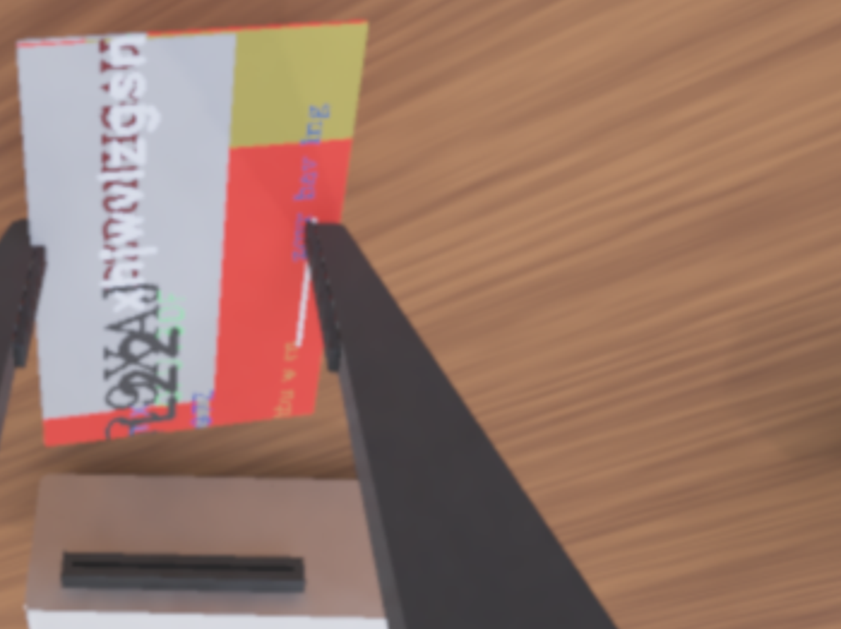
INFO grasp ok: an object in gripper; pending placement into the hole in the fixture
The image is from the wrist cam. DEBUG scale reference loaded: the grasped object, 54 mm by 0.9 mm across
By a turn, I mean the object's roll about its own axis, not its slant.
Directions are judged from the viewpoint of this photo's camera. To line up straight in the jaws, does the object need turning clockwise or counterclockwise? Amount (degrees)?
11.1° clockwise
